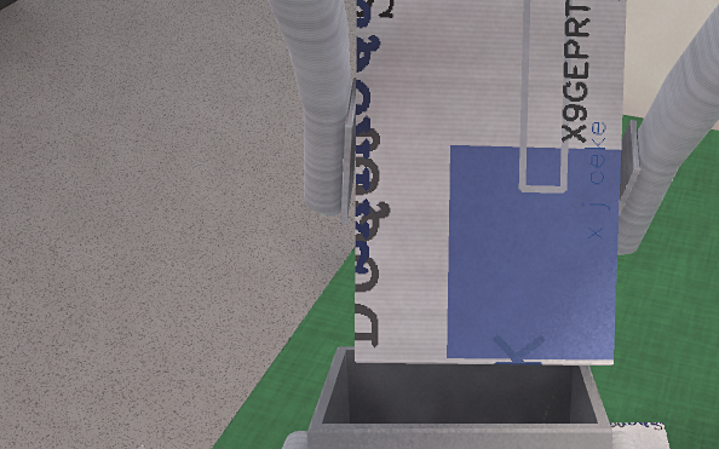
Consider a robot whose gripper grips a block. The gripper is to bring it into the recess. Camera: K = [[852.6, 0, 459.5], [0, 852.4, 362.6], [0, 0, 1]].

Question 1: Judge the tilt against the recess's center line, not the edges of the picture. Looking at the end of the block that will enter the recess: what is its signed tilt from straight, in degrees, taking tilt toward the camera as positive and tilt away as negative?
17.1°

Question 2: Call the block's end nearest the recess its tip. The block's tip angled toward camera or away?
toward

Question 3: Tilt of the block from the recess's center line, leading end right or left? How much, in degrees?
0.8° left

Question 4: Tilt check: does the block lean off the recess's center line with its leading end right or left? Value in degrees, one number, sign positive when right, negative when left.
-0.8

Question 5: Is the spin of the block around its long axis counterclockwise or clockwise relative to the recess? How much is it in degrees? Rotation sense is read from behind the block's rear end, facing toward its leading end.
3.5° counterclockwise

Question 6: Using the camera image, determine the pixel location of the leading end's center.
(477, 356)

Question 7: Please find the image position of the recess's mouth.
(459, 383)

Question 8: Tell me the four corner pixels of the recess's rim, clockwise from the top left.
(345, 349), (573, 349), (598, 423), (321, 423)

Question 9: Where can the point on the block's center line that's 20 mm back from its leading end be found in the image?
(480, 210)

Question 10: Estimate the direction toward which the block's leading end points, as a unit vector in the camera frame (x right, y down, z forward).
[-0.02, 0.99, 0.10]

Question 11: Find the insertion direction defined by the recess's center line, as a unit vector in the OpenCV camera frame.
[0.00, 0.92, 0.39]

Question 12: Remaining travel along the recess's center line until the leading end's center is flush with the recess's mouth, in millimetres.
4 mm

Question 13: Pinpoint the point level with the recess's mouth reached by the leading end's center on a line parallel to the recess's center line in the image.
(477, 383)
